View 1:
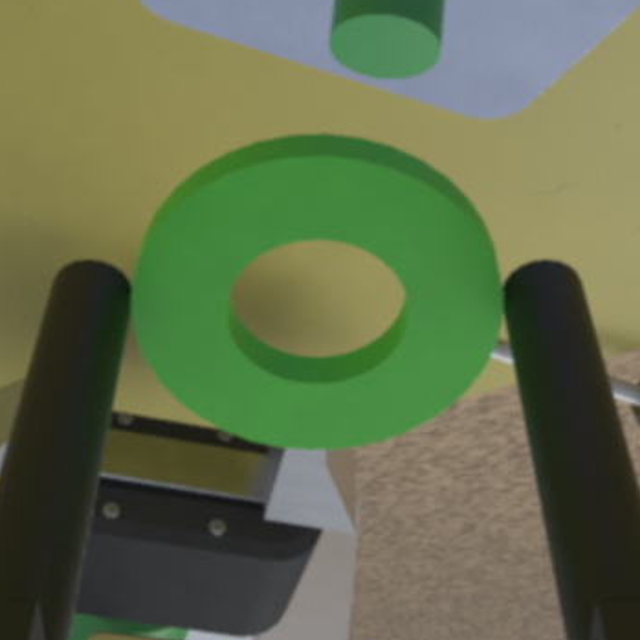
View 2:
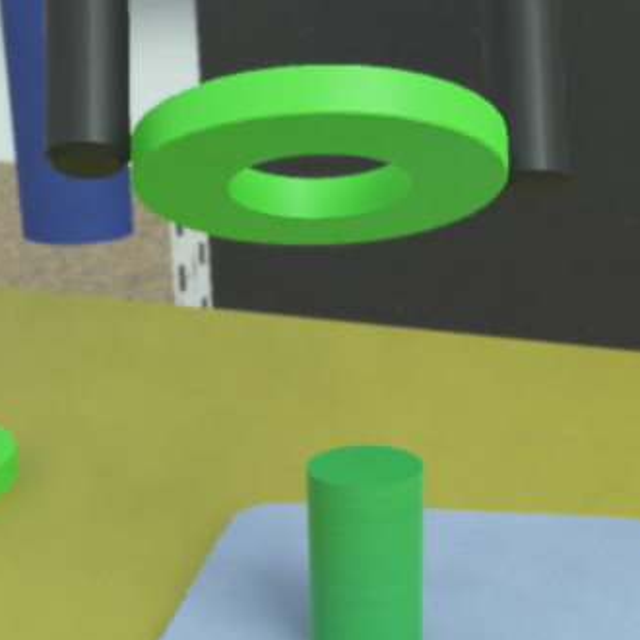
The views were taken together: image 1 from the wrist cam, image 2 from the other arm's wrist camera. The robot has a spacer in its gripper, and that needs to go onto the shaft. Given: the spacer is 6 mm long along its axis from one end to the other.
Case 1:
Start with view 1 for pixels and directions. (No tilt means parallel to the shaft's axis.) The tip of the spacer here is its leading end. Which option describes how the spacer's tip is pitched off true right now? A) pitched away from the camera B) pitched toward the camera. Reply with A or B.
A
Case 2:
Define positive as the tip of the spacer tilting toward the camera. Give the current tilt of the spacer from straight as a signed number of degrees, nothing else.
-29
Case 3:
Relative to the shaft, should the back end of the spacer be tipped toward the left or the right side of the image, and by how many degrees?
Toward the left side, 5 degrees
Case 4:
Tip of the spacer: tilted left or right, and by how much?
Left by 5°
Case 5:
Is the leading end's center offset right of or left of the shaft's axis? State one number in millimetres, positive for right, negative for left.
-6.3
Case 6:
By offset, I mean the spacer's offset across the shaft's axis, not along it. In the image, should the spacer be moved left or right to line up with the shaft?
Right
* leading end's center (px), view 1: (317, 288)
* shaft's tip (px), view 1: (384, 48)
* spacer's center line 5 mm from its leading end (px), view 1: (317, 309)
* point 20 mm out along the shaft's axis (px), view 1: (373, 153)
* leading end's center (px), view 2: (319, 187)
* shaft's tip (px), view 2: (364, 465)
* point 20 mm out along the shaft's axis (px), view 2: (363, 342)
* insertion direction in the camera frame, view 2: [0.02, 0.93, 0.37]
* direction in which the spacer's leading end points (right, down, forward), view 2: [0.03, 0.99, -0.13]
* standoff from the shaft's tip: 43.6 mm
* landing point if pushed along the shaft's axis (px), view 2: (326, 470)
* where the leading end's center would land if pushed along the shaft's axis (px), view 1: (346, 46)
